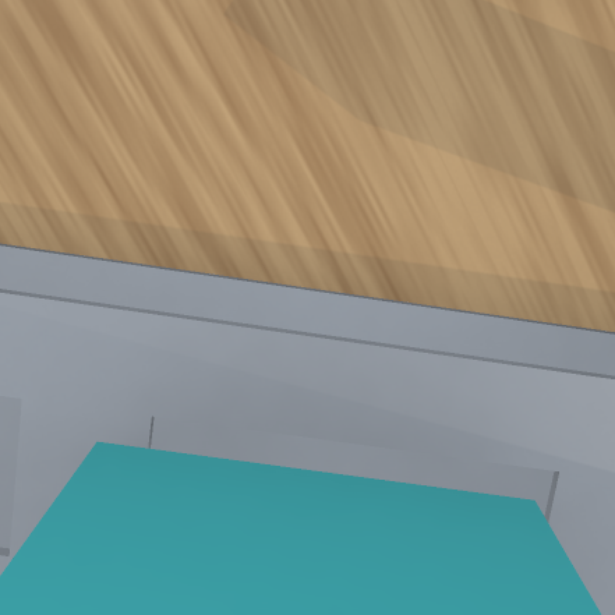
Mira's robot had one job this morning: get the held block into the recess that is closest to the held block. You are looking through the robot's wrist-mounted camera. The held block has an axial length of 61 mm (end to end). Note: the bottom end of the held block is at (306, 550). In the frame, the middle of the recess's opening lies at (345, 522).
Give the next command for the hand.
Move the held block 5 mm to the right and 1 mm further from the camera. Then guide it straight in.
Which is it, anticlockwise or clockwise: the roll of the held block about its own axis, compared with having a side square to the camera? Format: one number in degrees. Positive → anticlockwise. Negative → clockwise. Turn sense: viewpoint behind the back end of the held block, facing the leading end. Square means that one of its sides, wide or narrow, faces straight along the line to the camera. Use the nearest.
-6.4
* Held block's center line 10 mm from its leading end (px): (304, 596)
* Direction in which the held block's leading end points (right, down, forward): [-0.02, -0.19, 0.98]
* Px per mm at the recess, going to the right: 7.3
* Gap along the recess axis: 8 mm
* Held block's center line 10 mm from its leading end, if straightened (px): (304, 596)
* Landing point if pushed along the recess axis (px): (307, 519)
